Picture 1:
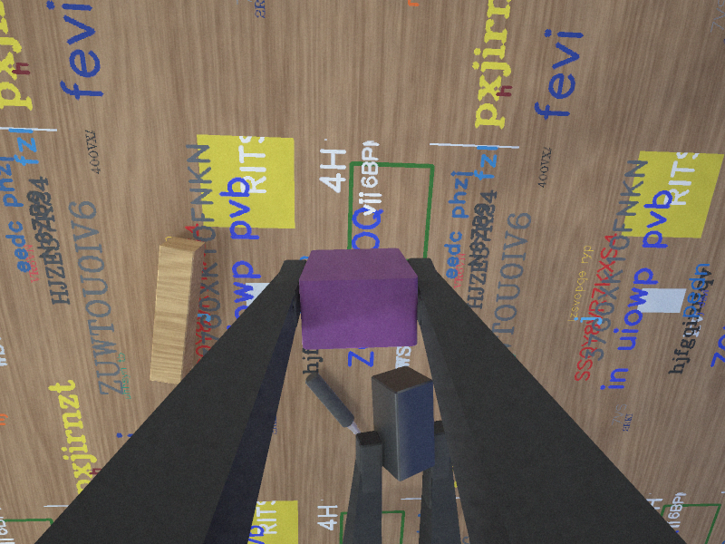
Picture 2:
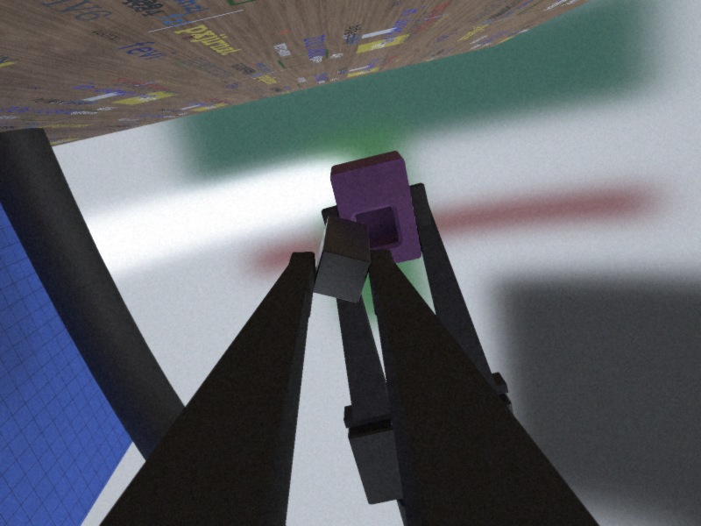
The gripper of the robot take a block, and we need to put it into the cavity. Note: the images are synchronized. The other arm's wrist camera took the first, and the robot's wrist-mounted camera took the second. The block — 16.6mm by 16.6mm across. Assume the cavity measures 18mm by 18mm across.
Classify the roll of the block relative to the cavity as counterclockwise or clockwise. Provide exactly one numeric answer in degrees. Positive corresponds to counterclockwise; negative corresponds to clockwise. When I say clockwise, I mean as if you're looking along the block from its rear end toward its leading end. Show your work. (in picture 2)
Across its leading end, its midline runs from x=324, y=233 to x=361, y=242
Matched to the cavity, that would run from x=325, y=242 to x=362, y=234
So it's rolled about 29° clockwise
So: -29

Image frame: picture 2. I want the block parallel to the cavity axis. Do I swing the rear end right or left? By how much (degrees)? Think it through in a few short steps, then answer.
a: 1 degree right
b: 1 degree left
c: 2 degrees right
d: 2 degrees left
Leading end at x=343, y=238
30 mm back along its center line: x=341, y=271
If it were straight, that would be at x=343, y=268
The difference has a component of 2.5 px left
At about 2.92 px/mm, that's 2.5 / 2.92 = 0.9 mm
Its rear end leans asin(0.9 / 30) = 2° that way, so its leading end points right
So: c

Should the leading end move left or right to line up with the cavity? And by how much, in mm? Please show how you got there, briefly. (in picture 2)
Leading end at x=343, y=238, cavity at x=377, y=229
Gap along the axis ≈ 23.6 mm
Pushed straight in, it lands at x=343, y=220
Its miss has a component of 32.5 px left
Scale that way ≈ 2.17 px/mm
Offset = 32.5 / 2.17 = 15.0 mm
So: right, 15.0 mm

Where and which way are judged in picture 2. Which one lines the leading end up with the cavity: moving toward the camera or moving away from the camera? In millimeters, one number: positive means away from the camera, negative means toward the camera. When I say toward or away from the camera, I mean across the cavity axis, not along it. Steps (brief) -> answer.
Picture 2: leading end at x=343, y=238, cavity at x=377, y=229
Picture 1: leading end at x=401, y=377, cavity at x=362, y=325
Let g be the gap along the axis, d the offset away from picture 2's camera, and s the offset to the right in picture 2
s ≈ -15.0 mm
In picture 2 it looks 0.3 mm out along the axis: 0.34 g + 0.94 d + 0.11 s = 0.3
In picture 1 it looks 19.2 mm out along the axis: 0.94 g + 0.34 d + 0.05 s = 19.2
Solving: g = 23.6 mm, d = -6.4 mm
So: 6.4

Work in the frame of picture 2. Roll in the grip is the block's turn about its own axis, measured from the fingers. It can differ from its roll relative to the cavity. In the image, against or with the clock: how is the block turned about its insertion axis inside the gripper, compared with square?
with the clock

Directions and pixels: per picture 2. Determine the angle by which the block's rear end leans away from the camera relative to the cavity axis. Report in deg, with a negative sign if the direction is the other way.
2
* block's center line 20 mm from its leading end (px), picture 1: x=403, y=427
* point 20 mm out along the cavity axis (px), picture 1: x=363, y=380
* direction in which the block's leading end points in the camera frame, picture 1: [-0.05, -0.98, -0.20]
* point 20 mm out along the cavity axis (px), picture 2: x=380, y=245
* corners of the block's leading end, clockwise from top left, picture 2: x=329, y=215, x=367, y=225, x=356, y=259, x=320, y=250
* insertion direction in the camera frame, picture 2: [-0.02, -0.40, 0.92]
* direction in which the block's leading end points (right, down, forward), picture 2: [0.01, -0.44, 0.90]
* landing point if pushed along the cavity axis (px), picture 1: x=401, y=316
